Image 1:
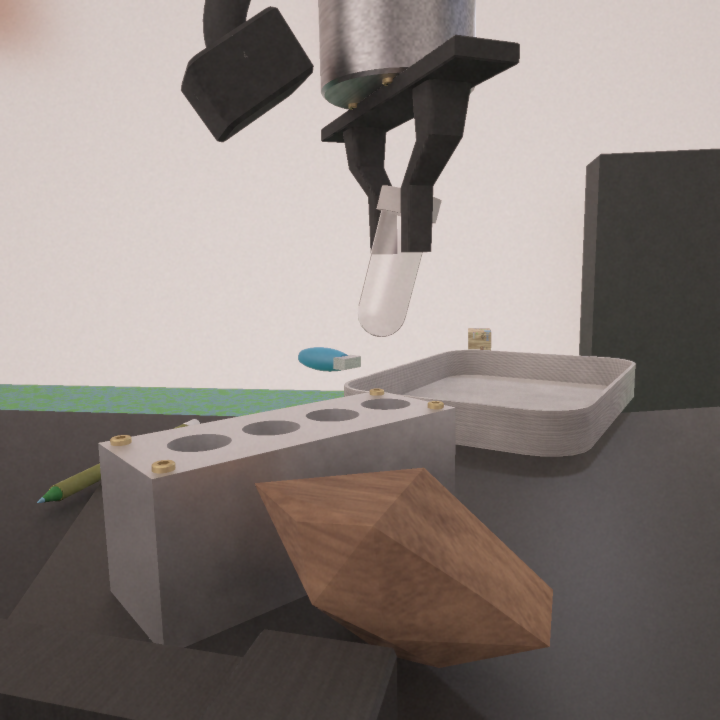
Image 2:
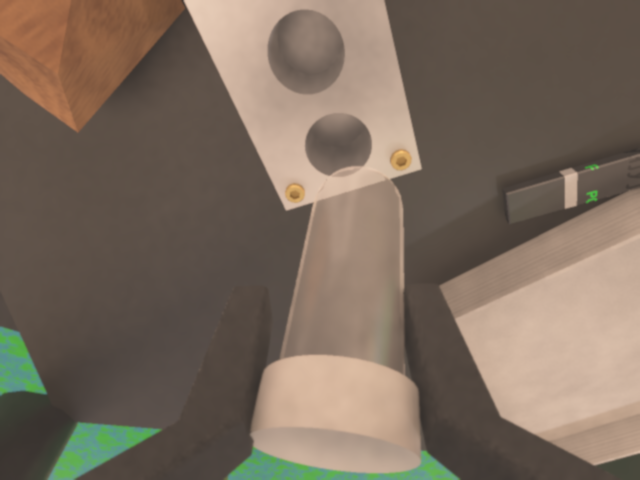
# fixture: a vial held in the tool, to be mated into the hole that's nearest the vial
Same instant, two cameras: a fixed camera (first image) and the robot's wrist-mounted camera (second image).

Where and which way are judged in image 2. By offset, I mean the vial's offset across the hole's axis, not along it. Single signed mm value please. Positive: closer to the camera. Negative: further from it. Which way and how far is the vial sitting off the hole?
1.5
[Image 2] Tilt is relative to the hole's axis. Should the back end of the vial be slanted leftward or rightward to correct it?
It should be slanted rightward.
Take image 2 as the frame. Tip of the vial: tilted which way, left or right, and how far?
9° to the right
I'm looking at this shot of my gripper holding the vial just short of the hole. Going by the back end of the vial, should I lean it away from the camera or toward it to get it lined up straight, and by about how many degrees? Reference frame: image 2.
Toward the camera, 12°
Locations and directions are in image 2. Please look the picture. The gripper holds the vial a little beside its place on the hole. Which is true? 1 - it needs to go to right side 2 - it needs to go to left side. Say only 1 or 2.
2
